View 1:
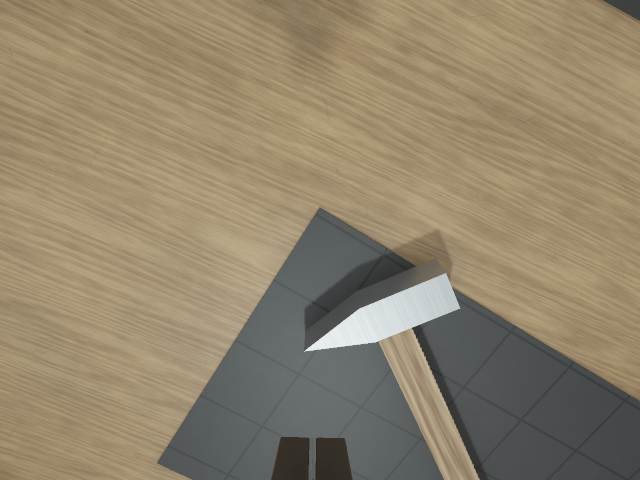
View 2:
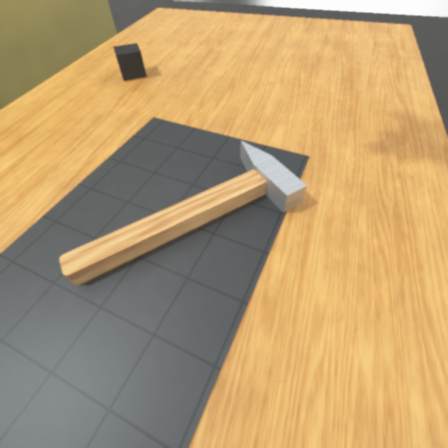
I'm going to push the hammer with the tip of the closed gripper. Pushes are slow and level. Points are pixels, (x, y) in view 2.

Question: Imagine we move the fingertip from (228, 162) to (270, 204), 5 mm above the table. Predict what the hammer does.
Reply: It slides, and turns counterclockwise by about 25° (seen from above).
